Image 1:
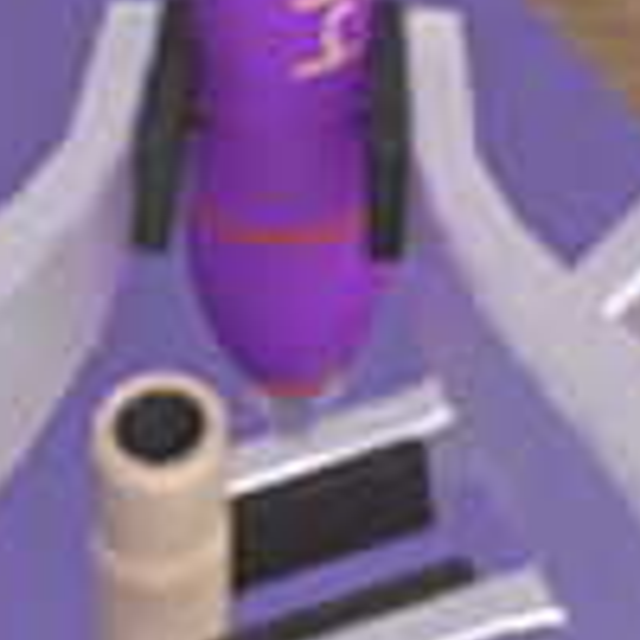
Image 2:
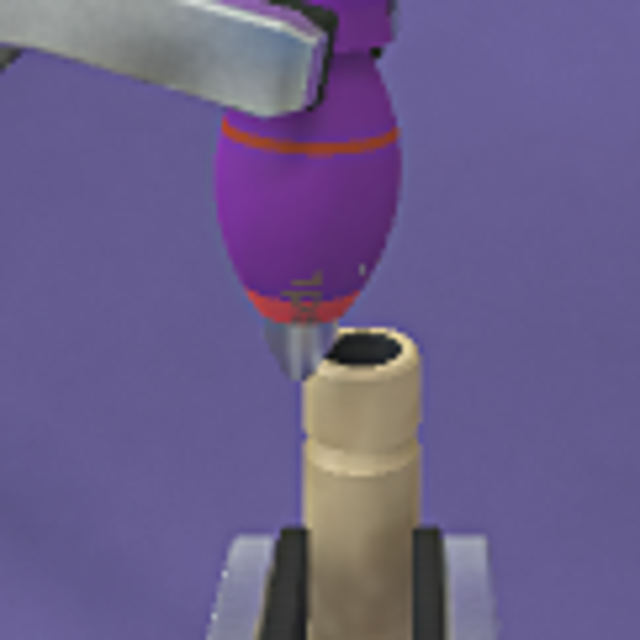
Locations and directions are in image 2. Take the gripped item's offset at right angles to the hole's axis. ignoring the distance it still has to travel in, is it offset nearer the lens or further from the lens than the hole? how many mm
nearer the lens, 7.4 mm
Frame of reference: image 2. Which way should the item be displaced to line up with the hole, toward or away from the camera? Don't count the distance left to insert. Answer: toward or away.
away
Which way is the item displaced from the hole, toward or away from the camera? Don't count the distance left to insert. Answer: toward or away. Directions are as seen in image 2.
toward
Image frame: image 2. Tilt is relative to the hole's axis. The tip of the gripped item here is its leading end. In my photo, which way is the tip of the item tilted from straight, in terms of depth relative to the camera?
Toward the camera
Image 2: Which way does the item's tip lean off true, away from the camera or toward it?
Toward
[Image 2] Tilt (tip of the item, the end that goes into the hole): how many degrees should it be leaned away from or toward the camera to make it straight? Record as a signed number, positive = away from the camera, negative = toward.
1.9°
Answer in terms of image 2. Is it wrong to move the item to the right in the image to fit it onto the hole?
No
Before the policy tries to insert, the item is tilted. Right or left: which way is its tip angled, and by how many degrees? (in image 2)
Left, 3.0 degrees
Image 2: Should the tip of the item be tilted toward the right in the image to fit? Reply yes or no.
yes
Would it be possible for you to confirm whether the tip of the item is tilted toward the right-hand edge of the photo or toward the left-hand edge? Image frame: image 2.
It is tilted toward the left-hand edge.
